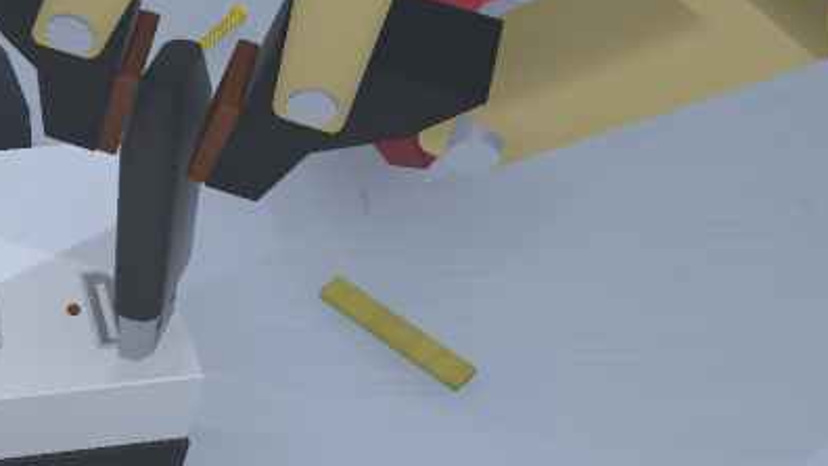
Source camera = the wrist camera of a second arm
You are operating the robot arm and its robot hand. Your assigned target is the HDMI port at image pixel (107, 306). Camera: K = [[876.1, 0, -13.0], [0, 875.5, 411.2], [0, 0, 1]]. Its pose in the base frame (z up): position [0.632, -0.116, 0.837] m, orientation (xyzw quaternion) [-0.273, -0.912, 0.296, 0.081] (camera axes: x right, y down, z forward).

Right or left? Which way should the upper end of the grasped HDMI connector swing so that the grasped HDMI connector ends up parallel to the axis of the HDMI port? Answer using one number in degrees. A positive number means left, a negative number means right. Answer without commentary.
-5
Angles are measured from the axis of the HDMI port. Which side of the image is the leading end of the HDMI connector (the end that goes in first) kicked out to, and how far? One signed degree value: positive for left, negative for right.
-5°
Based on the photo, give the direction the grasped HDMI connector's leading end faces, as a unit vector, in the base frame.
[0.00, 0.11, -0.99]
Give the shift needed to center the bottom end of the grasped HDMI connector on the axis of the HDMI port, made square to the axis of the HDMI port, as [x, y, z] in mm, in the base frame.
[1.9, -7.2, 0.0]
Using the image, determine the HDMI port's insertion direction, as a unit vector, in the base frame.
[0.00, 0.00, -1.00]
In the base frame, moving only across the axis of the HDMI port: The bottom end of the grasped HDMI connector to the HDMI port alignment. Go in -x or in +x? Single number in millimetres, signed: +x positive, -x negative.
1.9
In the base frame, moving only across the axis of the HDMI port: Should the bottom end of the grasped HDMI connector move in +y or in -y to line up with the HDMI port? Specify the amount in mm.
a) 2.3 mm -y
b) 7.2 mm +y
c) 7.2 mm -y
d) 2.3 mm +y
c
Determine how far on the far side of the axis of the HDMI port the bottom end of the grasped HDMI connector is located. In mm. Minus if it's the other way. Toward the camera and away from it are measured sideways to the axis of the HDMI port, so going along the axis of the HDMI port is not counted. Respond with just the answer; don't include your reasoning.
-3.7
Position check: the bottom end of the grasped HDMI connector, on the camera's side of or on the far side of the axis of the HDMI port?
camera's side
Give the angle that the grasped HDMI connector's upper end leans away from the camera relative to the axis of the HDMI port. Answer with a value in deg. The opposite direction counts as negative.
4
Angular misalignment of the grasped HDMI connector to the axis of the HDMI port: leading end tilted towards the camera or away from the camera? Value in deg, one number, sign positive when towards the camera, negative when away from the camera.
4
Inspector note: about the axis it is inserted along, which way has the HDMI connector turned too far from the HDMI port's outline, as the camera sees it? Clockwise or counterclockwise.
clockwise
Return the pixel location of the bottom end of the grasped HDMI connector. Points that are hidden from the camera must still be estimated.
(148,328)
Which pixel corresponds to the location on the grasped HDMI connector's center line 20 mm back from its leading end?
(158,216)
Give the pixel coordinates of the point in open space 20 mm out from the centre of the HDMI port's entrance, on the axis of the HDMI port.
(122,203)
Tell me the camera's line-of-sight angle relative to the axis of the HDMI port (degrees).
43
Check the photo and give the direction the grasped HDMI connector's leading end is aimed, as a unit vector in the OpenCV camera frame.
[0.08, 0.65, 0.75]
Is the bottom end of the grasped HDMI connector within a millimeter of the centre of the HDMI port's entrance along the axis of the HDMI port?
yes
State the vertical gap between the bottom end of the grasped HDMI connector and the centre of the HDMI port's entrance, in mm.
0.7
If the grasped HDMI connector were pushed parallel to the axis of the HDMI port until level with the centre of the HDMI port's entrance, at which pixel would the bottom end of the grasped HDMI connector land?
(148,331)
